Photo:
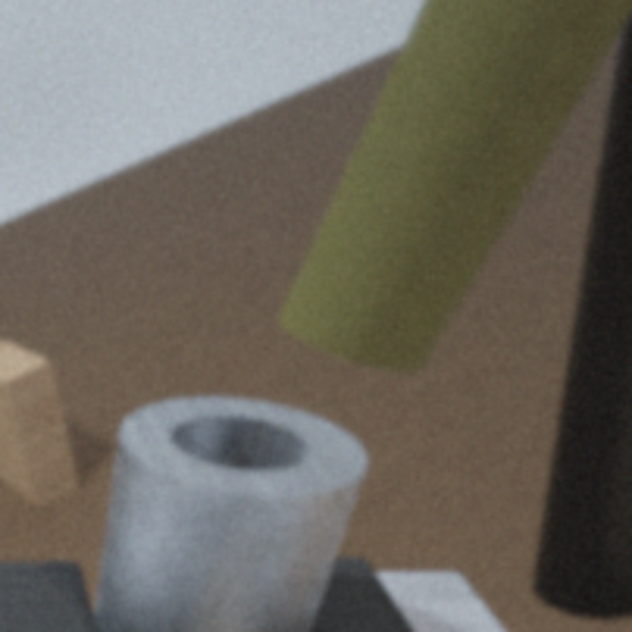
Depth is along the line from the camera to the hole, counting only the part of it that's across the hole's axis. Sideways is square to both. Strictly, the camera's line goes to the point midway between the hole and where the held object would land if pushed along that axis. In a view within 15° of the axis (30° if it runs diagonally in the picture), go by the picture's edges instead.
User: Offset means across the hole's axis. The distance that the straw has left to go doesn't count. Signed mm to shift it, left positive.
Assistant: 3.7 mm
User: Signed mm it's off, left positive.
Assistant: -3.7 mm
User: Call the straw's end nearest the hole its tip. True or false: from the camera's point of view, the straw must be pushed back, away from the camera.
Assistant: True
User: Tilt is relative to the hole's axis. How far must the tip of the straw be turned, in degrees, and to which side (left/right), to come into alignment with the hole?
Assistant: 11 degrees, right
